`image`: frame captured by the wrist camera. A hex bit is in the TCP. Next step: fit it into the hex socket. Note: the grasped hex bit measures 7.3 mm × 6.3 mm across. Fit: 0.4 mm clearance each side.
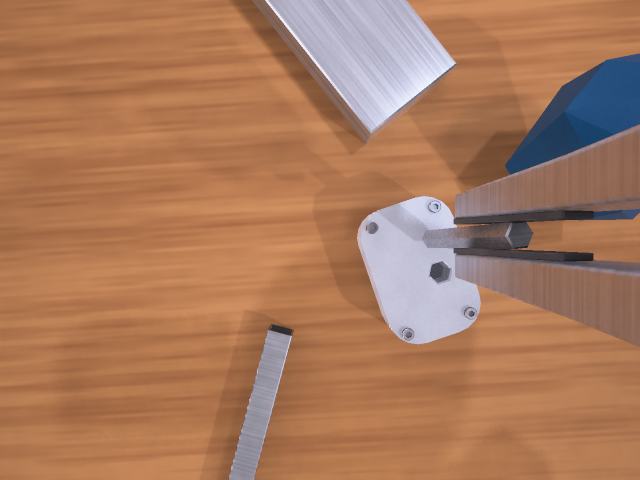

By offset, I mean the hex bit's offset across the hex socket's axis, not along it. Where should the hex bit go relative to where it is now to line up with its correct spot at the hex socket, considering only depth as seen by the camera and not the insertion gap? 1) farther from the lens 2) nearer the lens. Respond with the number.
1

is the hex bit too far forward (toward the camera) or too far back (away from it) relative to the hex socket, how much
too far forward, 7 mm

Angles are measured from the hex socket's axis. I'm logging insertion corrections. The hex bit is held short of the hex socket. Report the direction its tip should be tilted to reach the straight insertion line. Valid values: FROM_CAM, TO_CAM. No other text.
FROM_CAM

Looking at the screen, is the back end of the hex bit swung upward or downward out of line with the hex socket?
upward

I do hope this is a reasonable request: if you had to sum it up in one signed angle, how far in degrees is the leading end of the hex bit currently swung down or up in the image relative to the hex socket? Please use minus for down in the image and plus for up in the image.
-3°

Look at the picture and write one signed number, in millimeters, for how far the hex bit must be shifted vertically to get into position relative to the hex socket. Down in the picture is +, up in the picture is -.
+11 mm

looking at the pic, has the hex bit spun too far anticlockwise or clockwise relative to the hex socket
clockwise

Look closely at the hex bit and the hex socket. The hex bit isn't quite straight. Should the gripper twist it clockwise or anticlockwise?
anticlockwise
